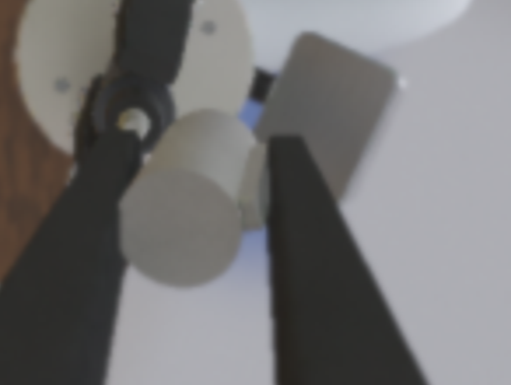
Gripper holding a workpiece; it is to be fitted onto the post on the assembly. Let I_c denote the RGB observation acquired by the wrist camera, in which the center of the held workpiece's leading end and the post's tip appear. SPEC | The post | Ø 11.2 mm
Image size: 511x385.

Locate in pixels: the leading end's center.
(209, 157)
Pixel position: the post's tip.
(133, 130)
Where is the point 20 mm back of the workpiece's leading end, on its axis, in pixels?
(191, 199)
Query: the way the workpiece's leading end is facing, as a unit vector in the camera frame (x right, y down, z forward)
[0.10, -0.25, 0.96]
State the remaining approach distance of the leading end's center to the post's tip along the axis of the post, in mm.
Unclear when looking along the axis: probably 7 to 23 mm. A look from the side would settle it.
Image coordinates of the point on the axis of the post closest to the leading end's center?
(131, 147)
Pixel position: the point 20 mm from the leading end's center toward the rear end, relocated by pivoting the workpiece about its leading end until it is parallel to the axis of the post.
(220, 188)
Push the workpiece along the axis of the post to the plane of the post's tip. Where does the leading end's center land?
(203, 139)
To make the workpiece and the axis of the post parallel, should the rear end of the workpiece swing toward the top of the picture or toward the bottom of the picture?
up
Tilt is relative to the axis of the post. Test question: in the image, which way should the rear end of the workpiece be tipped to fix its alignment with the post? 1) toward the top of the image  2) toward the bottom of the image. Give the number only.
1
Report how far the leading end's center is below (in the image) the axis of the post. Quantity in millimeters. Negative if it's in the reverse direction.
1.8
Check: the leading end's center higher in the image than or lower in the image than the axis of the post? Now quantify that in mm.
1.8 mm lower
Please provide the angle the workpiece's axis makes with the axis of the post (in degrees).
12.1
